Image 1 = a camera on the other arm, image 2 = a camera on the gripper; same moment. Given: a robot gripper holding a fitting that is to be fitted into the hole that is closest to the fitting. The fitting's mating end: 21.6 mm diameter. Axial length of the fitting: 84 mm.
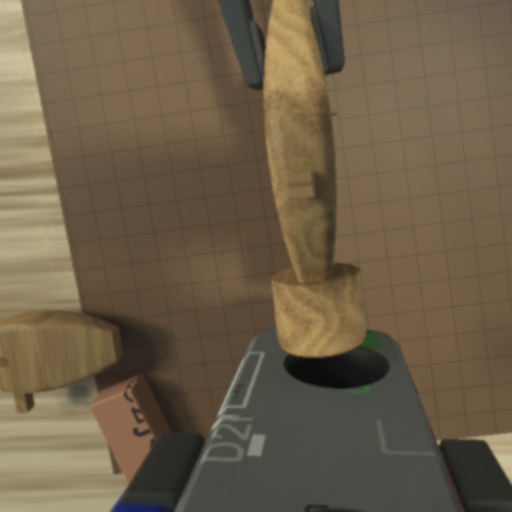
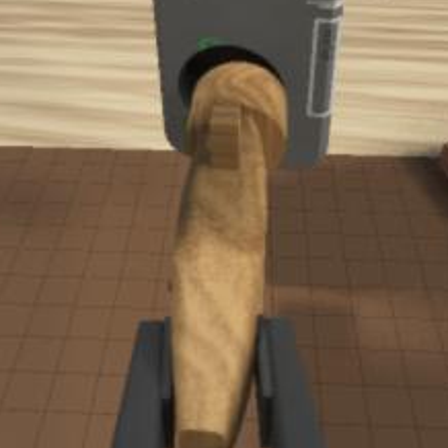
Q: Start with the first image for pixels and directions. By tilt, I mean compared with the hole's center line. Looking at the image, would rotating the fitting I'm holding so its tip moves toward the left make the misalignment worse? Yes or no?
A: No

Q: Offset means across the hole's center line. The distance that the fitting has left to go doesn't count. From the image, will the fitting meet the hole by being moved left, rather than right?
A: No

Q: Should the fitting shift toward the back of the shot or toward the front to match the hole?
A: Toward the back

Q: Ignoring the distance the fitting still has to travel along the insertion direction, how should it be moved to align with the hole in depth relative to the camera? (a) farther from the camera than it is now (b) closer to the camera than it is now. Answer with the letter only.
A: a
